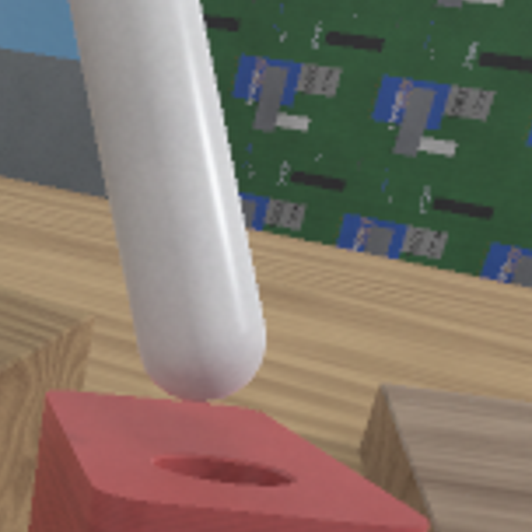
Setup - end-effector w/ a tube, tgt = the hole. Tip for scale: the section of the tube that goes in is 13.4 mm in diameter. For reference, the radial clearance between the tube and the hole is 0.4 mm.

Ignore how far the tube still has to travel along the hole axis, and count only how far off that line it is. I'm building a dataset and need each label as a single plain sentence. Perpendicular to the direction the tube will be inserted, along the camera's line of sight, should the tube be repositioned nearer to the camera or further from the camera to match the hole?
It should be repositioned nearer to the camera.
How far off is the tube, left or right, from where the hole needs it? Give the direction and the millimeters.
2 mm left
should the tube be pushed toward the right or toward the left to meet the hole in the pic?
toward the right
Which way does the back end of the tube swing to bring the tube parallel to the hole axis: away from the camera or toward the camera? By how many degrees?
toward, 7.0°
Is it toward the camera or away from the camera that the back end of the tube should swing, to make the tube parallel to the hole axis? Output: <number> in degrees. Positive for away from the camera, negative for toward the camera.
-7.0
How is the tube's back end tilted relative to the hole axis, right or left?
left
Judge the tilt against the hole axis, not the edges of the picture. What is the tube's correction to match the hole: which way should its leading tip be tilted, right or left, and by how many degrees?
Left, 19.2 degrees
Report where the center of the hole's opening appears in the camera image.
(222, 468)
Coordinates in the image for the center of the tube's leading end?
(213, 400)
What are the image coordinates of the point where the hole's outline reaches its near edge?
(220, 481)
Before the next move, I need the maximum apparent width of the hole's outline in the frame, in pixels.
139 px
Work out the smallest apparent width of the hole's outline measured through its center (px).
24 px
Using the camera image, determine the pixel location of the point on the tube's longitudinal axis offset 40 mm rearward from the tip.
(141, 44)
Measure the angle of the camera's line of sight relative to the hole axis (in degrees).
79.6°
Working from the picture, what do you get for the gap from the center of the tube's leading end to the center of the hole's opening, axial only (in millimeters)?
7 mm
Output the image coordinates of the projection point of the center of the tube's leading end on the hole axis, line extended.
(231, 407)
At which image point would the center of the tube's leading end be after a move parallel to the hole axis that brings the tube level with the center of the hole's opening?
(203, 459)
